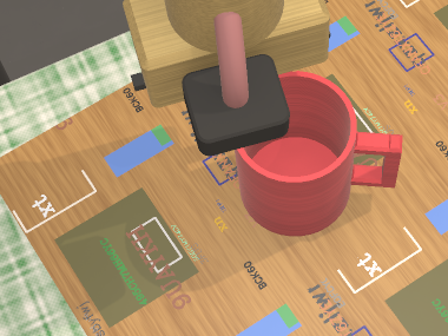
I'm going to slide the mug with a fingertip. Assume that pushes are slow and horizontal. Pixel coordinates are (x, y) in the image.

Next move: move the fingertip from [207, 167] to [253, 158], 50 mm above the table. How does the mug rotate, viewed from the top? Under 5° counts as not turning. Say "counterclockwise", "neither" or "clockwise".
neither

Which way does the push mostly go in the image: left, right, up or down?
right
